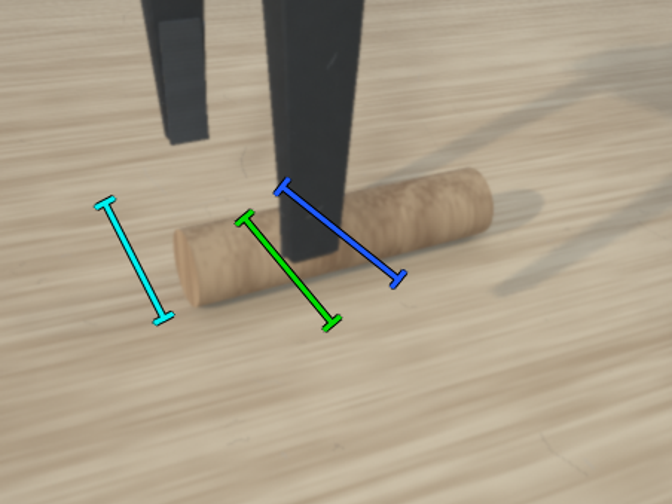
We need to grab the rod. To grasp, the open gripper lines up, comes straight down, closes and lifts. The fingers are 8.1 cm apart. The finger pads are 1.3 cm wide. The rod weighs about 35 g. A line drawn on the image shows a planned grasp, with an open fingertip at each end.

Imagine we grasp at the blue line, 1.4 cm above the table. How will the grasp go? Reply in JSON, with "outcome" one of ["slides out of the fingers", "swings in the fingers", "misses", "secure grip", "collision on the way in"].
{"outcome": "secure grip"}
